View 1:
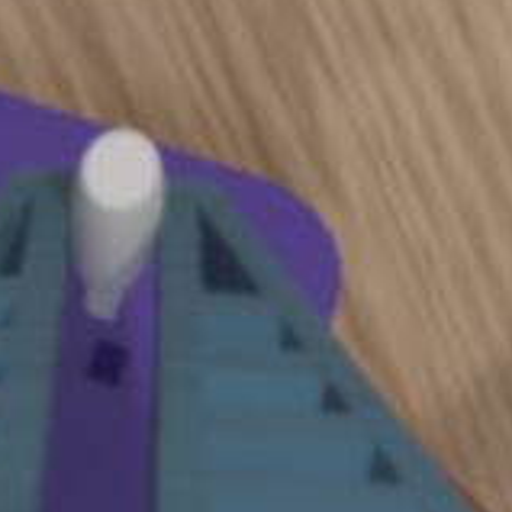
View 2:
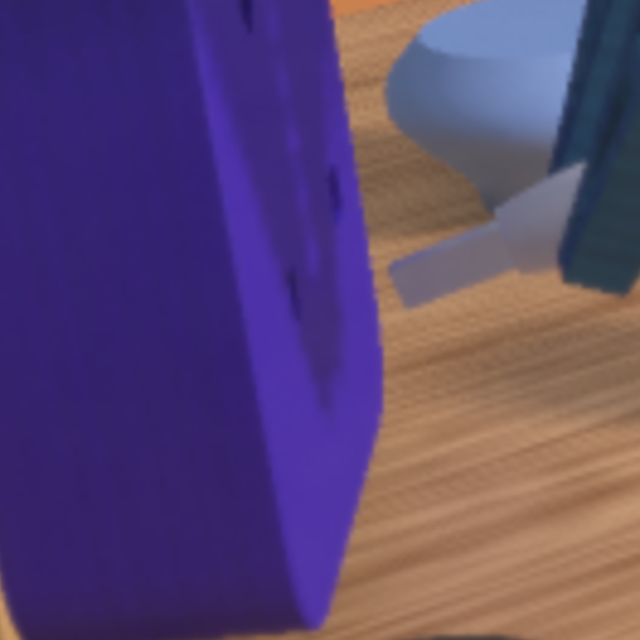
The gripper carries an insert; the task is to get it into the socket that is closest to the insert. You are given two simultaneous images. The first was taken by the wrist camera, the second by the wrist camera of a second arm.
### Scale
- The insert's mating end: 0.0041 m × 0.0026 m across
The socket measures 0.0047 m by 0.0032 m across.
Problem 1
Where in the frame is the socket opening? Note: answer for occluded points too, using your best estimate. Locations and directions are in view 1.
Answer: (108, 360)

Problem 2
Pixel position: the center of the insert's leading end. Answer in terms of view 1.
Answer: (106, 296)

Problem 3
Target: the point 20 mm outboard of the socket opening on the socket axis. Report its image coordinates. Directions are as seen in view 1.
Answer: (143, 240)

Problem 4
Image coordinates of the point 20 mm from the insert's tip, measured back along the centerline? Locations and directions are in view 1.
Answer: (115, 220)

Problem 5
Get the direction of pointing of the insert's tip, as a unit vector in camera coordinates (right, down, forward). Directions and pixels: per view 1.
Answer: [-0.01, 0.48, 0.87]

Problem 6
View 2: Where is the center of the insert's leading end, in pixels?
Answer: (397, 287)

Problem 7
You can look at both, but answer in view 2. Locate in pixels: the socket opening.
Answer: (295, 295)

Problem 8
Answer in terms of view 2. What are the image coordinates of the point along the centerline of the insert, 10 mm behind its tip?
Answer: (500, 246)

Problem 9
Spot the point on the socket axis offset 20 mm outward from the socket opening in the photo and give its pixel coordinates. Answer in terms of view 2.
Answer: (519, 274)

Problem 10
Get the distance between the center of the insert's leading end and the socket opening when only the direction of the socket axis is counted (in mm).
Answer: 8.9

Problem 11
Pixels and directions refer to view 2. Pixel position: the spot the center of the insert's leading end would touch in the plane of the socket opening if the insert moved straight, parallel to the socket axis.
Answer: (299, 296)

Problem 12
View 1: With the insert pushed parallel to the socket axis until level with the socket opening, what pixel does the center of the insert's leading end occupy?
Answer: (92, 347)

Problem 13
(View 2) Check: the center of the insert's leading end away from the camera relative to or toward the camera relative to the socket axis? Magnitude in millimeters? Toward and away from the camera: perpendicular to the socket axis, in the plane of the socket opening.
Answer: 2.0 mm away

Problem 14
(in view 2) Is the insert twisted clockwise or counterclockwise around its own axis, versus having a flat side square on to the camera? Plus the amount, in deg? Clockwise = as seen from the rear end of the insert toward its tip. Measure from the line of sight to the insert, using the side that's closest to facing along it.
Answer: Hard to tell from this view: somewhere between 25.0 deg clockwise and 25.0 deg counterclockwise. I'd look again from closer, or from another side.

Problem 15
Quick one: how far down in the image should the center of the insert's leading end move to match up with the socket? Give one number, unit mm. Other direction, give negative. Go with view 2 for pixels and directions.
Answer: -0.1

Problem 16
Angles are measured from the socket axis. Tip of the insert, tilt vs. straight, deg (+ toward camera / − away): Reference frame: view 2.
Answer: -4.0°

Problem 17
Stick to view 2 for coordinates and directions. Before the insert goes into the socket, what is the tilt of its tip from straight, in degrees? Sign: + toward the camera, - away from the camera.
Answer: -4.0°

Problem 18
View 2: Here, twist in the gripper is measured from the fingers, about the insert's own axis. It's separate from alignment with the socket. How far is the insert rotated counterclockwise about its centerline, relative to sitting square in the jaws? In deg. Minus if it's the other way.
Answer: -14.8

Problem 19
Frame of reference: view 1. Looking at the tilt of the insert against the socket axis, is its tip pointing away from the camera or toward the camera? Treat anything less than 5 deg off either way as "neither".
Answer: Away

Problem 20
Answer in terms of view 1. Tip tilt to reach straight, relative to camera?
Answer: 16.3° toward the camera.
